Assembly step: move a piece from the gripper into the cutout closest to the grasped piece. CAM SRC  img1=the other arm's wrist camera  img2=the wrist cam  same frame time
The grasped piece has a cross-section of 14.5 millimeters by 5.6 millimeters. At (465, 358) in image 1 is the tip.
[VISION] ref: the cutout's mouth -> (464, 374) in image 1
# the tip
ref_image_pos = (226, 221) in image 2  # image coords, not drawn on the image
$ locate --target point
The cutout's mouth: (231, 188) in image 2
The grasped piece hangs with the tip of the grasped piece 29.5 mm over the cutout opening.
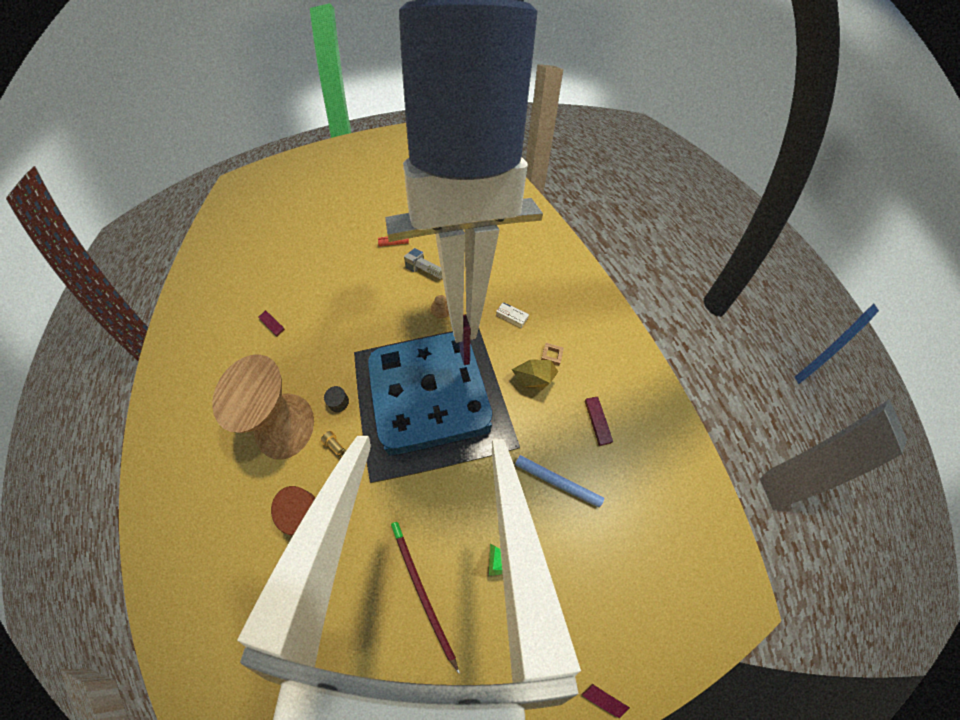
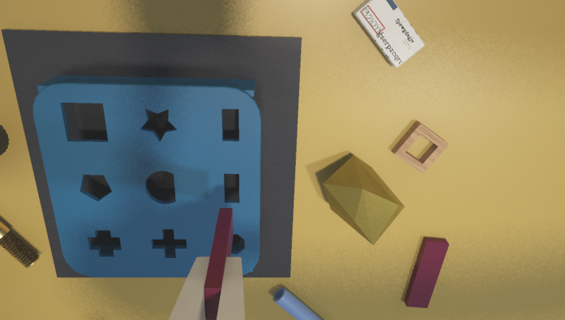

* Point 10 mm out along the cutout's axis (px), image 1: (464, 369)
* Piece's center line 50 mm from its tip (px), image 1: (464, 322)
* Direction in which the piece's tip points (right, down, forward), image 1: [-0.03, 0.53, 0.84]
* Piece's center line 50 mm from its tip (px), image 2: (213, 302)
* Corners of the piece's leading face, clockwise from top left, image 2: (221, 208), (231, 208), (231, 233), (222, 233)
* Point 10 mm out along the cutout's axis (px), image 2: (230, 198)
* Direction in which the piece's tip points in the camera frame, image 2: [-0.04, -0.40, 0.92]
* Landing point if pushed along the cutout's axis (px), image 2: (231, 189)
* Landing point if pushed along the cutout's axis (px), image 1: (465, 375)

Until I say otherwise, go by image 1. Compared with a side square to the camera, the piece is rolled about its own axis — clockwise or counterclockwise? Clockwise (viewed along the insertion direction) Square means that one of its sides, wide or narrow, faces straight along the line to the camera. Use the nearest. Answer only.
Counterclockwise

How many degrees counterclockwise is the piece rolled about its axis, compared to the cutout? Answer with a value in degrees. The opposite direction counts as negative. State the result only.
0.0
